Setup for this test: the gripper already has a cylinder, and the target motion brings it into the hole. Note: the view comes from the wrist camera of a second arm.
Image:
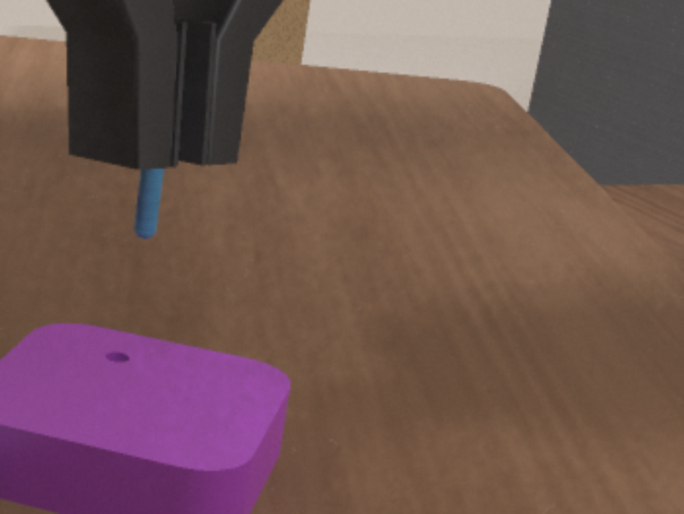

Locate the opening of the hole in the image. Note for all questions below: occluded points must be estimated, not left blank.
[117, 357]
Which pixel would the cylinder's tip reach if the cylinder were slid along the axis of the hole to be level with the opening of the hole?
[131, 352]
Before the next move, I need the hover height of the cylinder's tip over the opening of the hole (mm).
24 mm
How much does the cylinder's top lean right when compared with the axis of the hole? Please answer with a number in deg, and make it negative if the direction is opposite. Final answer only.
1
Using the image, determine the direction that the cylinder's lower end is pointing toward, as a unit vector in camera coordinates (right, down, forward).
[-0.08, 0.84, 0.54]
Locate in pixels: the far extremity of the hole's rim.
[117, 352]
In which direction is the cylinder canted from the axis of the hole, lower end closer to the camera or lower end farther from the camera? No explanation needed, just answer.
farther
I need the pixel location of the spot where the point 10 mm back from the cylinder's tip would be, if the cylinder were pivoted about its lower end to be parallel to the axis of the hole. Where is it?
[149, 186]
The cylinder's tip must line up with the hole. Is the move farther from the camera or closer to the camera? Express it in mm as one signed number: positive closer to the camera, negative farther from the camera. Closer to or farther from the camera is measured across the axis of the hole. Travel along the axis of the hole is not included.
3
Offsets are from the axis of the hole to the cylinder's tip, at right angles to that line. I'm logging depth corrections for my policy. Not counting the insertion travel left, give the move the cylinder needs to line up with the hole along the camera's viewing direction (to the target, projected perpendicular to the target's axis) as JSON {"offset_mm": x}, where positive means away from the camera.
{"offset_mm": -3}
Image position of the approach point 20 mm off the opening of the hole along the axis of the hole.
[127, 259]
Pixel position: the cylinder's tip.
[144, 237]
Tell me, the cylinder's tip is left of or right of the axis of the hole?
right
